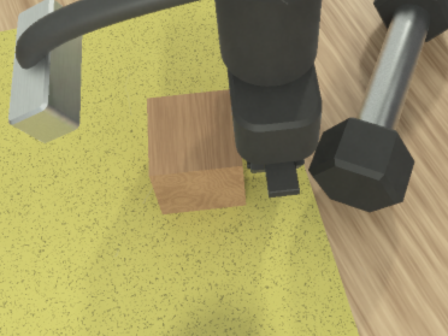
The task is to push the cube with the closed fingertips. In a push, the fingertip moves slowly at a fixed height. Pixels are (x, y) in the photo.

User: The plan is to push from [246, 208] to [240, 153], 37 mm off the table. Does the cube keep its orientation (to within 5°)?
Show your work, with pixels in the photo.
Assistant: In the photo, it goes mostly up.
The center of mass is at [197, 152]. Projected to the push's height, it's at [195, 142].
The push's line passes right of the center of mass.
Pushing up, right of the center of mass, turns it counterclockwise.
Answer: No
